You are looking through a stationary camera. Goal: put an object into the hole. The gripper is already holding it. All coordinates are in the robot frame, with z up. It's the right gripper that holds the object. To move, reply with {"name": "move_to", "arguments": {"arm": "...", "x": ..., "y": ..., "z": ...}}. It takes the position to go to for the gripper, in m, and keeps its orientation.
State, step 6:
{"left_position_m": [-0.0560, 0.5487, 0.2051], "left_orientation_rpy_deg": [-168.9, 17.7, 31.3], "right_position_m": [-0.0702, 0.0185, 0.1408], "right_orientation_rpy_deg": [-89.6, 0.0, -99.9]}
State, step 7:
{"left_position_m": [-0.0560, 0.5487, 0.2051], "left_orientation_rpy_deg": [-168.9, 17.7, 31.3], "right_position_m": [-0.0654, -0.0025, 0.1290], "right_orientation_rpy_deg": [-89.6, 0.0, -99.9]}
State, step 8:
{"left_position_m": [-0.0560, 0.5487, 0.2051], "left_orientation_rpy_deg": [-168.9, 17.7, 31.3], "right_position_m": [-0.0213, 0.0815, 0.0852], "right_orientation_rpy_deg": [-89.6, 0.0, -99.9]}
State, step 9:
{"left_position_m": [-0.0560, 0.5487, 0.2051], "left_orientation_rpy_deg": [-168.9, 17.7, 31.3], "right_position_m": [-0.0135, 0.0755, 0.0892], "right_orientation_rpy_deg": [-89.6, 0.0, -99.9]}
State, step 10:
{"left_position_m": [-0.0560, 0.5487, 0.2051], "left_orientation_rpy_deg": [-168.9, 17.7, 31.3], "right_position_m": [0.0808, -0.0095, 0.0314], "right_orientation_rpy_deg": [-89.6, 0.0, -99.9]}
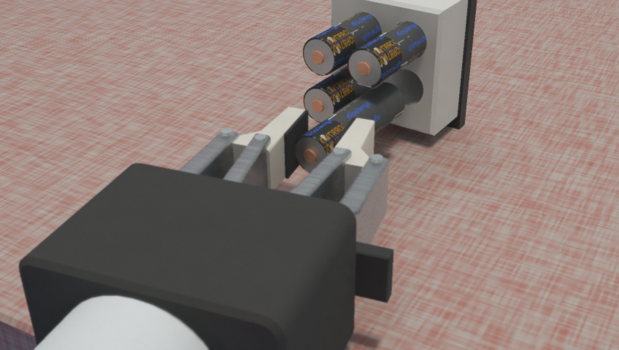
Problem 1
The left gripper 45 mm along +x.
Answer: {"name": "move_to", "arguments": {"arm": "left", "x": -0.0110, "y": 0.5487, "z": 0.2051}}
